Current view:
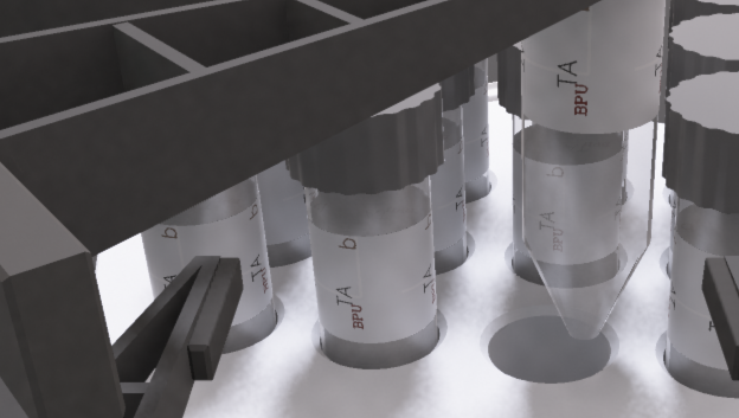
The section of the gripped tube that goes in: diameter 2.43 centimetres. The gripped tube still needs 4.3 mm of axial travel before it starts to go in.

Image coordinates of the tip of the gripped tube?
(583, 331)

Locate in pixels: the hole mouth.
(549, 342)

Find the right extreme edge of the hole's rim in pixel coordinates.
(611, 343)

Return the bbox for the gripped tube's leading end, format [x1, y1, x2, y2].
[568, 323, 598, 340]

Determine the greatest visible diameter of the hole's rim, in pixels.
123 px

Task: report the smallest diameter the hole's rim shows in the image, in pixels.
69 px

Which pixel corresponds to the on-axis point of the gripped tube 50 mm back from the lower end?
(590, 95)

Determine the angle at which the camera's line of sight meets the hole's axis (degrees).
55.9°

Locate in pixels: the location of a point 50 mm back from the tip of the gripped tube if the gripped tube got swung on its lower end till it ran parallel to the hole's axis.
(590, 95)

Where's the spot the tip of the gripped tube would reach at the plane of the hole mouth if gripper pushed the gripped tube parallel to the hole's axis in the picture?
(583, 349)

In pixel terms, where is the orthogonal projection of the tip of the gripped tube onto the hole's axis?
(549, 324)

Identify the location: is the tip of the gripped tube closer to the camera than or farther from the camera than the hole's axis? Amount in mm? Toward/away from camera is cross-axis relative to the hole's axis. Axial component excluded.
Closer, 2 mm

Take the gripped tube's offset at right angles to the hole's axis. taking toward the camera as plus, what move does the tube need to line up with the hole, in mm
-2 mm

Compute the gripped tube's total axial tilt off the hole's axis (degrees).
0.0°
